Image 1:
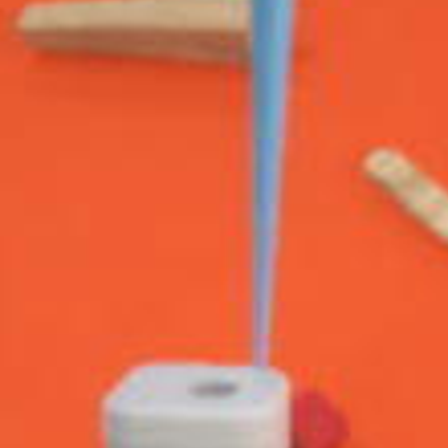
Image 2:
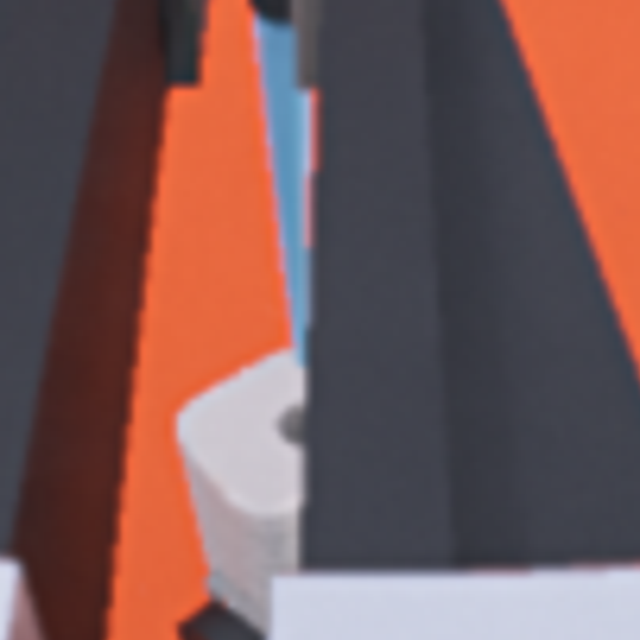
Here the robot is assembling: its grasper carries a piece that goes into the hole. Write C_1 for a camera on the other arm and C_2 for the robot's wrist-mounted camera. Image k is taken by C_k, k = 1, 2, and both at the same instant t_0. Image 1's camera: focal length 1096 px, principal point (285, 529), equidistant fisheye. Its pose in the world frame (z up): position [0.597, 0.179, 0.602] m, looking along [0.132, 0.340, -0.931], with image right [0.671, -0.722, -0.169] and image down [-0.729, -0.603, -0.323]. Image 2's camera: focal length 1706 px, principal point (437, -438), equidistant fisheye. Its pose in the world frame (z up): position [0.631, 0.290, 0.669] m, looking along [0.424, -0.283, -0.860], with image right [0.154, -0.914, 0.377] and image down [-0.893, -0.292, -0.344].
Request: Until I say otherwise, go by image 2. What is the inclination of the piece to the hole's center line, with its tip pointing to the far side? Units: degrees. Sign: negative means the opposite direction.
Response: +0.7
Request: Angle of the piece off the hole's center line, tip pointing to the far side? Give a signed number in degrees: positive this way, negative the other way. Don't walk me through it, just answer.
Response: +0.7
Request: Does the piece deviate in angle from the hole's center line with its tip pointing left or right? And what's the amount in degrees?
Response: left, 2.4 degrees
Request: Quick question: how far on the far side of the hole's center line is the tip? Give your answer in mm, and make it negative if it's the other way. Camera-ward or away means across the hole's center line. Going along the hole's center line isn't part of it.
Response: +7.9
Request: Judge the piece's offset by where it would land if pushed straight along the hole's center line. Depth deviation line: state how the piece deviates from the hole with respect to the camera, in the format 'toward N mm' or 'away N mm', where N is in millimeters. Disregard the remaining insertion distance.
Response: away 7.9 mm
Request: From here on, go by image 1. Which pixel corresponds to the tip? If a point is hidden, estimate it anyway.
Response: (260, 370)
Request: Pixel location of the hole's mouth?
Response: (212, 389)
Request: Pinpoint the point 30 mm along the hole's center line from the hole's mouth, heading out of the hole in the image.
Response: (210, 105)
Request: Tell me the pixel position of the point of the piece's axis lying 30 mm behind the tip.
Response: (268, 100)
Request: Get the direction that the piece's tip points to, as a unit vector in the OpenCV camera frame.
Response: [-0.04, 0.90, 0.44]
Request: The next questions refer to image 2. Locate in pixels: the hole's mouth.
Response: (305, 424)
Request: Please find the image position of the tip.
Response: (300, 363)
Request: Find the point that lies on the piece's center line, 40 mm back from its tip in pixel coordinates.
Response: (286, 92)
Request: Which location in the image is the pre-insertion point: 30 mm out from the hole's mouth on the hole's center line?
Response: (280, 232)
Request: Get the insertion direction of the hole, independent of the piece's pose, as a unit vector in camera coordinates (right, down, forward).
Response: [0.02, 0.90, 0.43]
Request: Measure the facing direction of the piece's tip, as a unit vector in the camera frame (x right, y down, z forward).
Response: [-0.02, 0.90, 0.43]
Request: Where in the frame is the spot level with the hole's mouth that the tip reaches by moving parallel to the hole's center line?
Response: (300, 365)
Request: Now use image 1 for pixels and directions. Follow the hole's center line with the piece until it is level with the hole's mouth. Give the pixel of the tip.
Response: (260, 374)
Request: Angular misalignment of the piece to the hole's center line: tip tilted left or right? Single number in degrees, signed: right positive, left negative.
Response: -1.4
